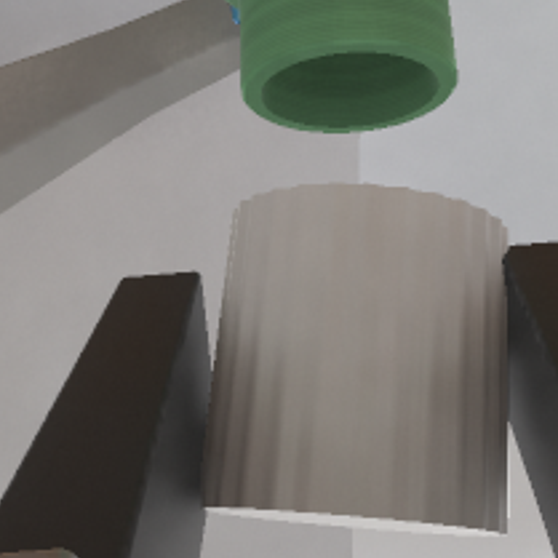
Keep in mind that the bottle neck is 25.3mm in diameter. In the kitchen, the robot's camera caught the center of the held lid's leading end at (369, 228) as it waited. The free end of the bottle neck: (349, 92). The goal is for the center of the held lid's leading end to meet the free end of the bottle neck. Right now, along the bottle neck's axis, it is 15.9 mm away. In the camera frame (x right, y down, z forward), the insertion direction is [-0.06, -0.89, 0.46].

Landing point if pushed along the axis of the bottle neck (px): (359, 98)
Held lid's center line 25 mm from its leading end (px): (354, 471)
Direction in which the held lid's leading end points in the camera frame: [0.08, -0.89, 0.44]
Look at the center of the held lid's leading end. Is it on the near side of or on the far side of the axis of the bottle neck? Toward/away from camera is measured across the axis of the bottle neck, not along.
Far side
